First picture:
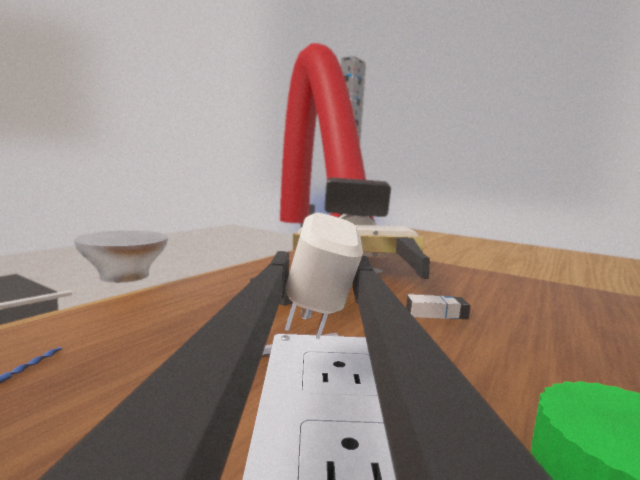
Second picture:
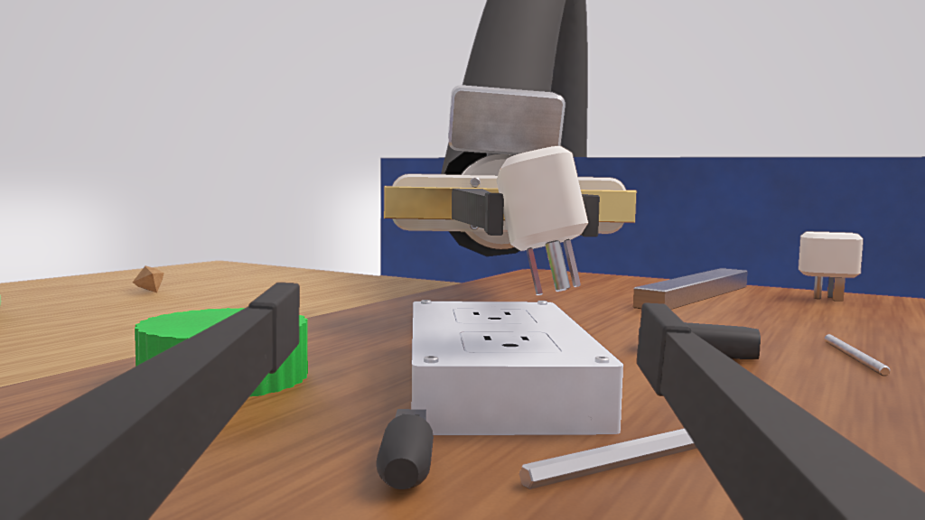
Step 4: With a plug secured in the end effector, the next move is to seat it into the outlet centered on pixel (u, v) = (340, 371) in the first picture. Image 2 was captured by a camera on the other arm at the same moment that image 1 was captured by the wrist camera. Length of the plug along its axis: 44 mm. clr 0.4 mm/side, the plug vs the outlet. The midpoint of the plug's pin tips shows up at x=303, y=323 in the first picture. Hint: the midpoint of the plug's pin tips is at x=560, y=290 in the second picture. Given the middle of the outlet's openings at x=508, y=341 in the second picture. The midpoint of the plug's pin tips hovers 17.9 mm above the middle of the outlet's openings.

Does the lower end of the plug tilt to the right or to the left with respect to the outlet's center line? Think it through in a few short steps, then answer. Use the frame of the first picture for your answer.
Lower end at x=303, y=323
30 mm back along its center line: x=324, y=260
If it were straight, that would be at x=307, y=253
The difference has a component of 17.7 px to the right
At about 2.53 px/mm, that's 17.7 / 2.53 = 7.0 mm
Its back end leans asin(7.0 / 30) = 13° that way, so its lower end points to the left
Final answer: left
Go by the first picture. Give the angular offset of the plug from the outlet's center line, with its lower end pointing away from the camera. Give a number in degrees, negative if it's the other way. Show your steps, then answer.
If it were straight, the plug would be seen about 67° from end-on
It's seen about 58° from end-on
Its back end leans 67 - 58 = 9° nearer to the camera, so its lower end points further from the camera
Final answer: 9
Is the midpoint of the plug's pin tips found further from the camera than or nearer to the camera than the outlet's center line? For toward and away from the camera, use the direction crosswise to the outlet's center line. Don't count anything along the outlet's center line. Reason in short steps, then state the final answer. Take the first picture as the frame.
The first picture: lower end at x=303, y=323, outlet at x=340, y=371
The second picture: lower end at x=560, y=290, outlet at x=508, y=341
Let g be the gap along the axis, d the offset away from the first picture's camera, and s the offset to the right in the first picture
s ≈ -16.2 mm
In the first picture it looks 17.3 mm out along the axis: 0.87 g + 0.49 d + 0.03 s = 17.3
In the second picture it looks 16.9 mm out along the axis: 0.98 g - 0.21 d - 0.02 s = 16.9
Solving: g = 17.9 mm, d = 4.5 mm
Final answer: further
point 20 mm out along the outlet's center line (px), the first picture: x=343, y=325
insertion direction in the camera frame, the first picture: [-0.05, 0.98, 0.19]
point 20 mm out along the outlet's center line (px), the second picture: x=509, y=281
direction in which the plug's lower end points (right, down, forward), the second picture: [0.22, 0.98, -0.04]
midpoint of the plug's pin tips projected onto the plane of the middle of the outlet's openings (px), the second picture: x=558, y=345
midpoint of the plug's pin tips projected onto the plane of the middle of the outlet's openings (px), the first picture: x=301, y=363
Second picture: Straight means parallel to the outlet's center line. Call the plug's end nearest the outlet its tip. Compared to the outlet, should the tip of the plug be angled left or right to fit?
Left.
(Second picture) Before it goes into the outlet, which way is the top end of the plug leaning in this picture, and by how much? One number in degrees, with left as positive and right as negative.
14°
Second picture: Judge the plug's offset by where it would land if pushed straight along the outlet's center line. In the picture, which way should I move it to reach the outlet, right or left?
left
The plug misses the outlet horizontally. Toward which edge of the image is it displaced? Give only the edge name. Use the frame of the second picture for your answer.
right
